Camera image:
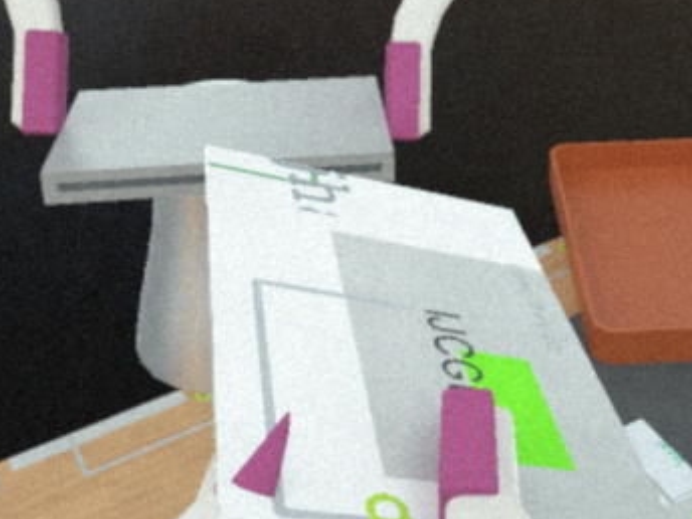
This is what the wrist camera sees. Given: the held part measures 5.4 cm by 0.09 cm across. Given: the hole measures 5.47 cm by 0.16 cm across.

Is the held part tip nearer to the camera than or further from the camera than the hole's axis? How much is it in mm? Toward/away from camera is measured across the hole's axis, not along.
Nearer, 2 mm
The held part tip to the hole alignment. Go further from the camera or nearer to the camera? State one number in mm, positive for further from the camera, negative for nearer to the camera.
2
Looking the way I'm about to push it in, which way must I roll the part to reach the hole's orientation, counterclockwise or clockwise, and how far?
Counterclockwise, 20°.
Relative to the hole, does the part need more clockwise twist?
No.
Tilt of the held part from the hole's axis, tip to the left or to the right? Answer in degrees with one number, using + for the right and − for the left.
-4
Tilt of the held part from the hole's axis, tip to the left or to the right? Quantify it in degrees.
Left, 4°
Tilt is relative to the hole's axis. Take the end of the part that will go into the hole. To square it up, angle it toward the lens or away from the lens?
Away from the lens
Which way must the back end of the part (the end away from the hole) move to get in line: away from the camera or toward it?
Toward it
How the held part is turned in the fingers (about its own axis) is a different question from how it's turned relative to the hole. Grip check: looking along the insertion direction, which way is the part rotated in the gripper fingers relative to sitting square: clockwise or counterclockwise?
Clockwise
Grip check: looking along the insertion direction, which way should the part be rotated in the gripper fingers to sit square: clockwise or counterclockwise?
Counterclockwise
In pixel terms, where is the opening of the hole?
[222, 177]
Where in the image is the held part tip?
[365, 181]
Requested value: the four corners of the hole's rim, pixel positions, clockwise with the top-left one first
[59, 183], [377, 163], [378, 171], [60, 192]
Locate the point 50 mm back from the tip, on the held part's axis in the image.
[425, 378]
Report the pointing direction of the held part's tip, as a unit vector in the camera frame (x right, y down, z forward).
[-0.23, -0.41, 0.88]
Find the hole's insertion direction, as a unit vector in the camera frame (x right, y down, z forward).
[-0.17, -0.34, 0.92]
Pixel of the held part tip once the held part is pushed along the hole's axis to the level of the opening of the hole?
[362, 159]
